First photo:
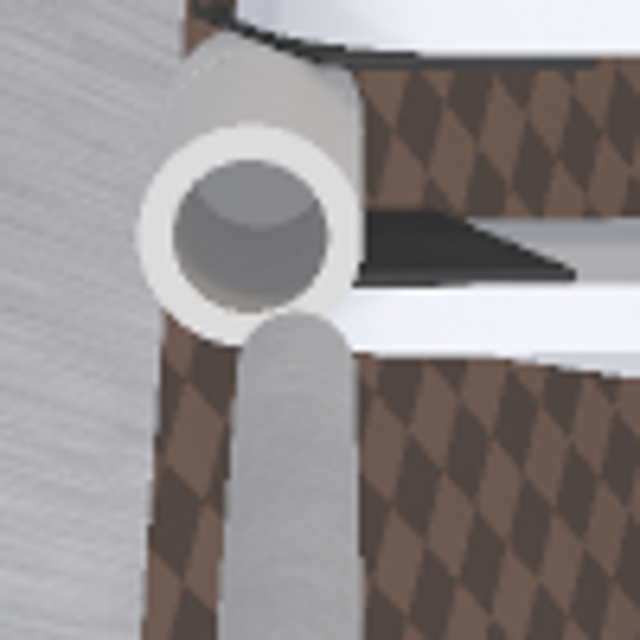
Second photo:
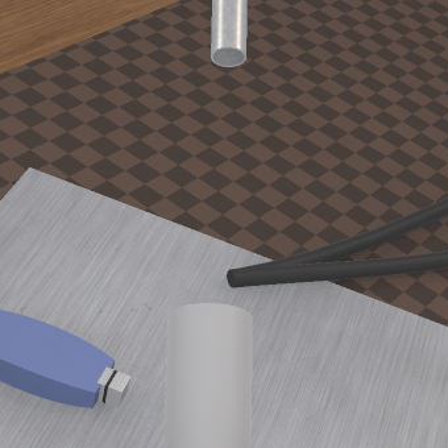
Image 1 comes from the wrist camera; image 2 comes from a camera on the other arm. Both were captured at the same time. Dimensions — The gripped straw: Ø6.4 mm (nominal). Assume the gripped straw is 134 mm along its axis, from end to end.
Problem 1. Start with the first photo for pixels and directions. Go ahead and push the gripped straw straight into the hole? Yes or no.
No. Shift the gripped straw 0.004 m left and 0.002 m down in the image. Then guide it straight in.
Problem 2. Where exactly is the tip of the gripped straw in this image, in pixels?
[296, 368]
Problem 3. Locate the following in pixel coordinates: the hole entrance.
[250, 236]
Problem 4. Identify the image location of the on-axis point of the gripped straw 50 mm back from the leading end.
[290, 606]
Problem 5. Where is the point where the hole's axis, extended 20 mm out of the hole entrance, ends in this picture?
[243, 299]
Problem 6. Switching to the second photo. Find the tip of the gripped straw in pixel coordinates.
[228, 57]
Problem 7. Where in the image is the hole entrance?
[210, 317]
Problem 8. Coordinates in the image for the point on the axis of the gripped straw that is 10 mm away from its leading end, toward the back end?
[229, 8]
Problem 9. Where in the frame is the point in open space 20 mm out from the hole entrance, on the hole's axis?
[212, 210]
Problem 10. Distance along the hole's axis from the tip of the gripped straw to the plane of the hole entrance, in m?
0.049 m
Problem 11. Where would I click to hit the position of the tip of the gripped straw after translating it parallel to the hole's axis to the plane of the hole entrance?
[223, 311]
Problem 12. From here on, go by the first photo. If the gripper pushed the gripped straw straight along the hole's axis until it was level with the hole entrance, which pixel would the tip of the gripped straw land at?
[305, 206]
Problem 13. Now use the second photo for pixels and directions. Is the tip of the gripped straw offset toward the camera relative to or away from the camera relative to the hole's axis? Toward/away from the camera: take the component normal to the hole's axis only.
Toward
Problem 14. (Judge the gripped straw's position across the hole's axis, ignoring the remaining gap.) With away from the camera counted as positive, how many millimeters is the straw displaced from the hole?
-3 mm
